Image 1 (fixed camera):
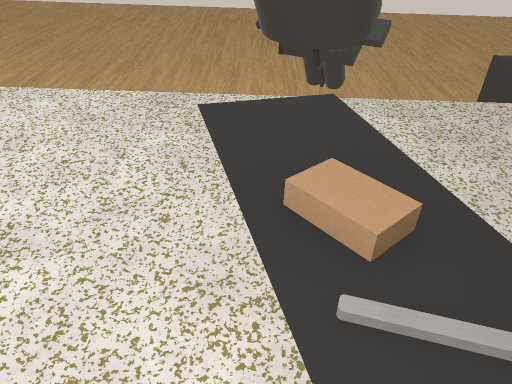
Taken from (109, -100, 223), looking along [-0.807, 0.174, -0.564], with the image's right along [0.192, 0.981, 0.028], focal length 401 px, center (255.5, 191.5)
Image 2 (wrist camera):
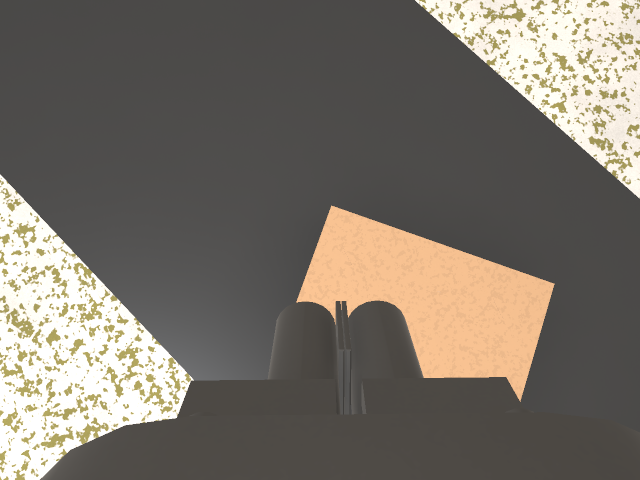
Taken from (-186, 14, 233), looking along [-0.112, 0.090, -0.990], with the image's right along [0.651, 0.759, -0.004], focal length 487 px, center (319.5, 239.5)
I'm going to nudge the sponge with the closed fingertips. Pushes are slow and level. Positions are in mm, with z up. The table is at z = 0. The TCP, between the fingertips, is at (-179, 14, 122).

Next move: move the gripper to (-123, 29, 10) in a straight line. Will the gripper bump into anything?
Yes
